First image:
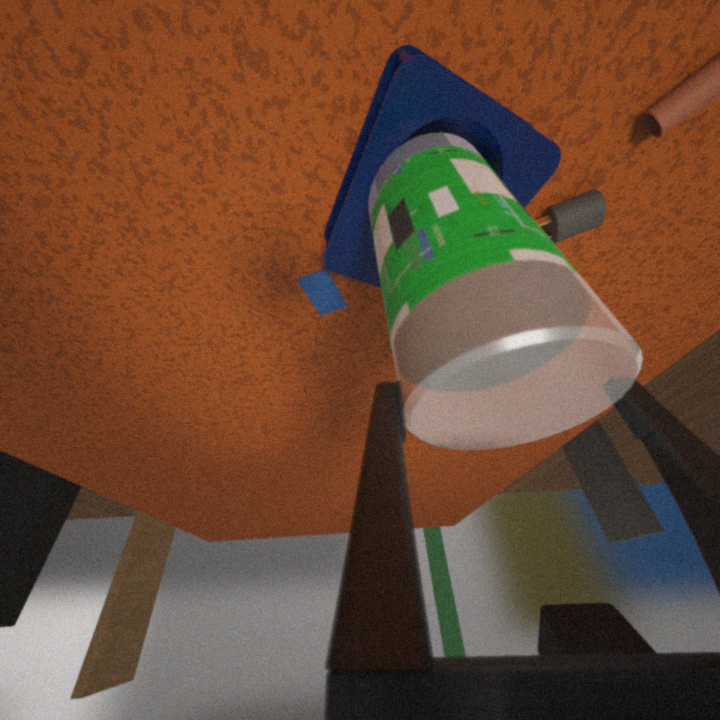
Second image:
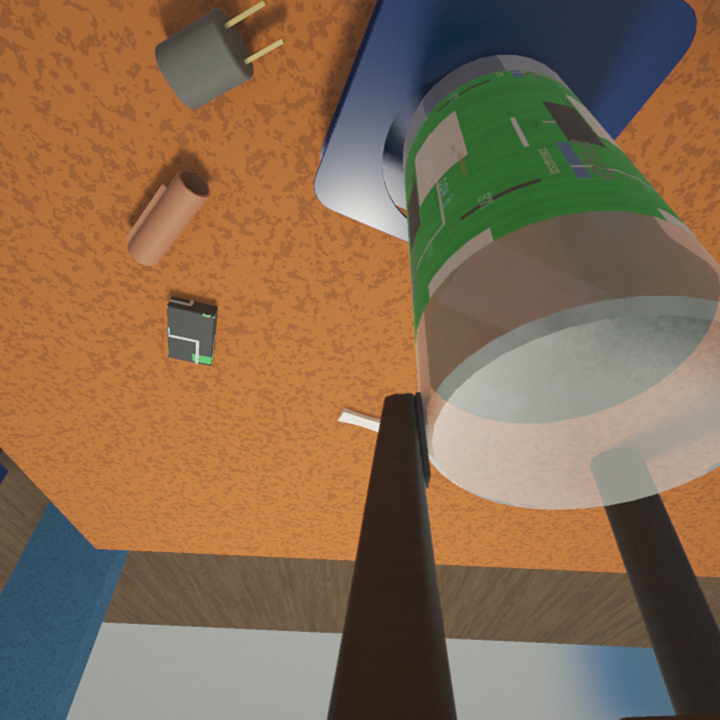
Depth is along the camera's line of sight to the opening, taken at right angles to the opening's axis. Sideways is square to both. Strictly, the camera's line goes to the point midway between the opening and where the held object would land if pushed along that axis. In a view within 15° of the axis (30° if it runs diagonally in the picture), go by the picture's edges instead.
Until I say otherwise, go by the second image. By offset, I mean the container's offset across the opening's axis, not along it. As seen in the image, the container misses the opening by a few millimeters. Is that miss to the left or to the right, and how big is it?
To the right, 9 mm

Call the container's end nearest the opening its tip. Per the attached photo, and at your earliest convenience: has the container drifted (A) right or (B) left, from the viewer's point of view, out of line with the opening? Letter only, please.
A

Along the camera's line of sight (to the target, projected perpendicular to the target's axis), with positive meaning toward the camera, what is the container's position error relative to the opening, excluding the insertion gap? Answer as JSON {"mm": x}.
{"mm": 1}

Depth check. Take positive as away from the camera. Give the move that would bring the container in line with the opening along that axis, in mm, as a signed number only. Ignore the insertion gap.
+1
